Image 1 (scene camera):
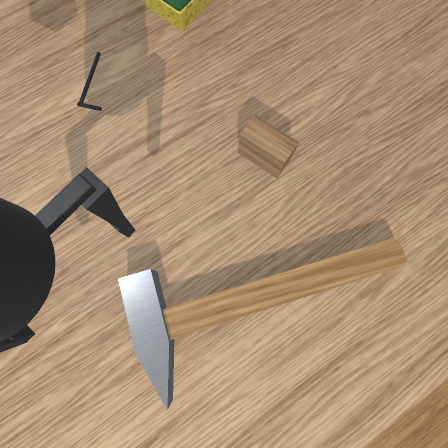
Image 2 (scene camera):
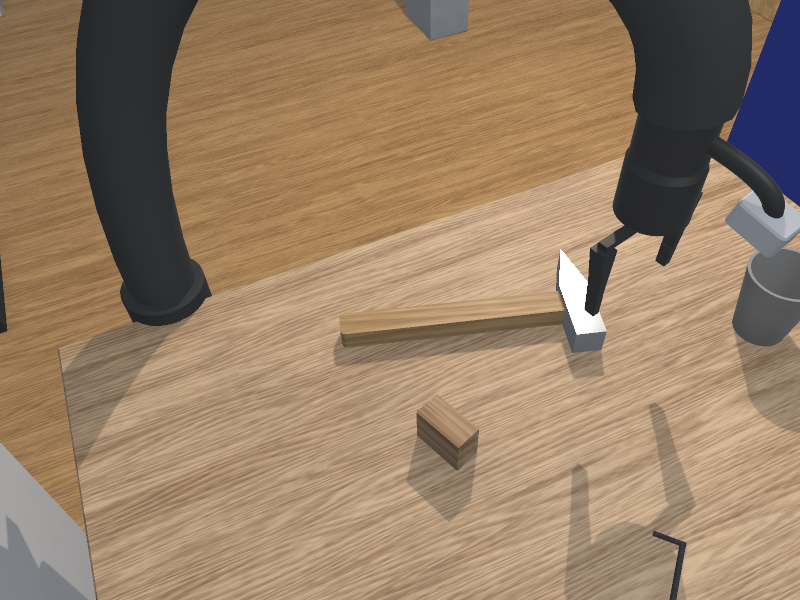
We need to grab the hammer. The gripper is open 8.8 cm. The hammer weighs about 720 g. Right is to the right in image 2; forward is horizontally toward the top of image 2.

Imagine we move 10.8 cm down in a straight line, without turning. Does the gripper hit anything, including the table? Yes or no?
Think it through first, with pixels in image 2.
Path of the gripper's tip: (627, 286) to (605, 357)
Height above the table: 9.2 cm to -1.6 cm
After 9.4 cm, a finger hits the table at (580, 375).
Answer: Yes
